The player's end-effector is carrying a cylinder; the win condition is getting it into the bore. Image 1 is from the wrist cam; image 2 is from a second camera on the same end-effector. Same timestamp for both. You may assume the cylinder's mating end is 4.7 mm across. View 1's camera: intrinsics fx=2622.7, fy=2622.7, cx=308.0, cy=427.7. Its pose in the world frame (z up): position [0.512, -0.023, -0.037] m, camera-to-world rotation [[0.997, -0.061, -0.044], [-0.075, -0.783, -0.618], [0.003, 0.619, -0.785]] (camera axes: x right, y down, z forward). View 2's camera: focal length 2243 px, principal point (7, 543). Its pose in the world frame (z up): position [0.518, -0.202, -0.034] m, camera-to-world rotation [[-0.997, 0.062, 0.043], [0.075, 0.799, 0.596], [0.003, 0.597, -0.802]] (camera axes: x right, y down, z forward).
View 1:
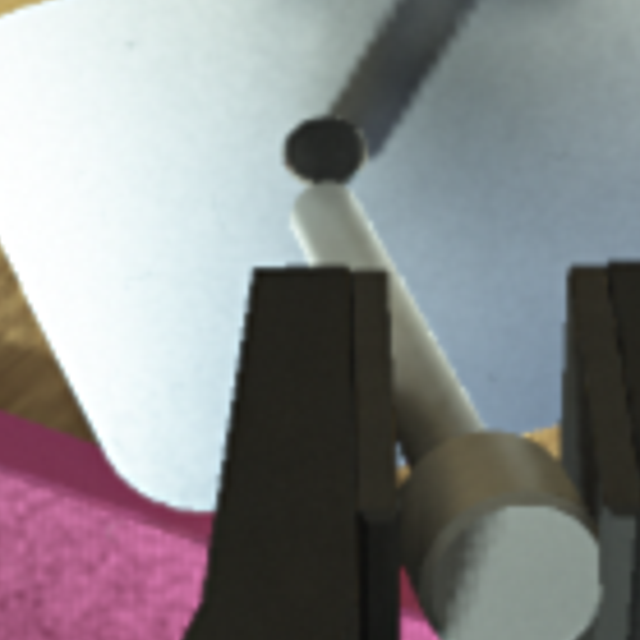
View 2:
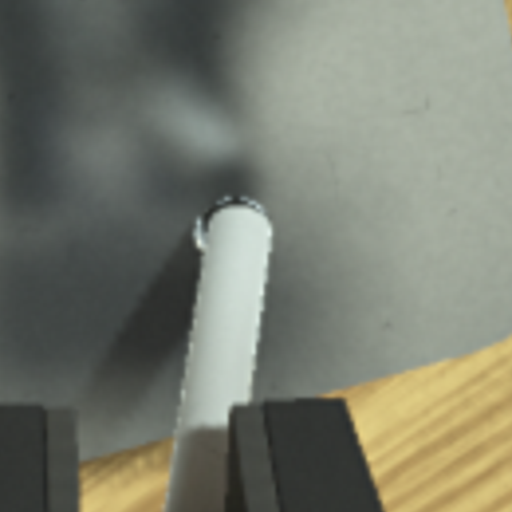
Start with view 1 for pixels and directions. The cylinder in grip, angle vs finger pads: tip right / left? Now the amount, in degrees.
10° left
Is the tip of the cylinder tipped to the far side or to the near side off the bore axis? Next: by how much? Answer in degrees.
14° to the far side
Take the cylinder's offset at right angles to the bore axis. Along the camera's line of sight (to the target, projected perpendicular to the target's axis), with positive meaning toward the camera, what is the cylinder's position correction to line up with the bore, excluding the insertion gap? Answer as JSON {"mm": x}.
{"mm": 2.4}
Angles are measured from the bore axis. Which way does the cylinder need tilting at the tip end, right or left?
Right
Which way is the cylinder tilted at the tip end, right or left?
Left
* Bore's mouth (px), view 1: (324, 153)
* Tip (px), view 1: (325, 215)
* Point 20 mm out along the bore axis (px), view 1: (327, 329)
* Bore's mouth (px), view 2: (233, 232)
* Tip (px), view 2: (239, 229)
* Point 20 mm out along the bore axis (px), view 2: (257, 372)
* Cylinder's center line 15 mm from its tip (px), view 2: (218, 373)
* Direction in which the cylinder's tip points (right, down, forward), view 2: [0.16, -0.76, 0.63]
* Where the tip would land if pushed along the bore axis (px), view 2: (235, 204)
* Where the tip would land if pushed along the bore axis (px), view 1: (324, 183)
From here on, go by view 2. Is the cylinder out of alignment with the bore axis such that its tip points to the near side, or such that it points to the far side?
Near side
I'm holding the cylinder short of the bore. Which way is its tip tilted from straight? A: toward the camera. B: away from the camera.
A
